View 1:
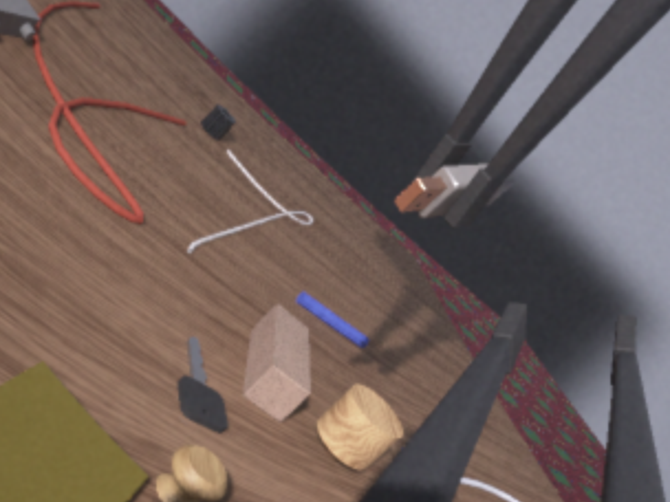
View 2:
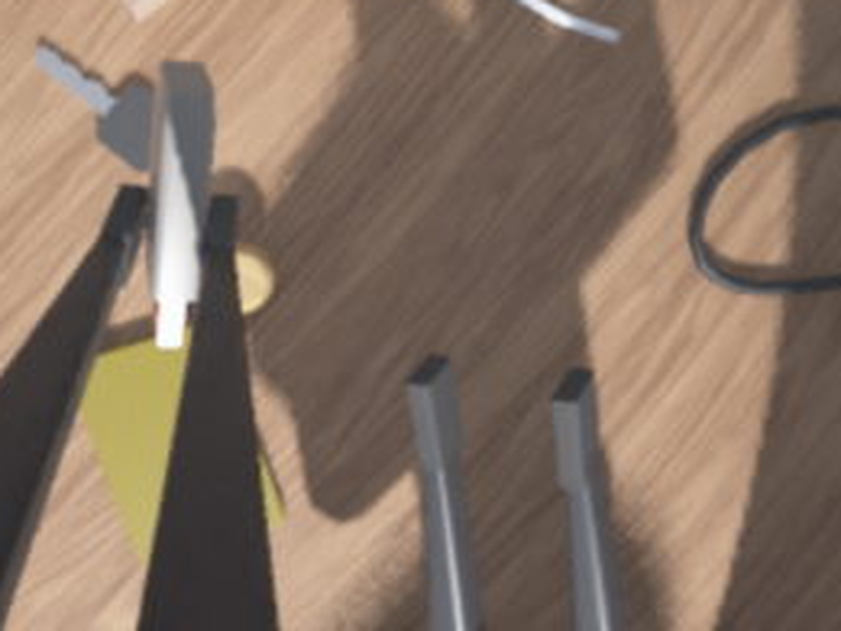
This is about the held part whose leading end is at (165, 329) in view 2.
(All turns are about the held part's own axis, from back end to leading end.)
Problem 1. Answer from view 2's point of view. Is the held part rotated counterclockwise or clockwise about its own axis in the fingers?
counterclockwise
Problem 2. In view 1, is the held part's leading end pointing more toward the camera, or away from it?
toward
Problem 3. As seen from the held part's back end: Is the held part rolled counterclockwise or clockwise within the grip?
counterclockwise
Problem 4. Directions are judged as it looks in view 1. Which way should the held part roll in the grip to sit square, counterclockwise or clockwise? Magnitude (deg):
counterclockwise, 13 degrees
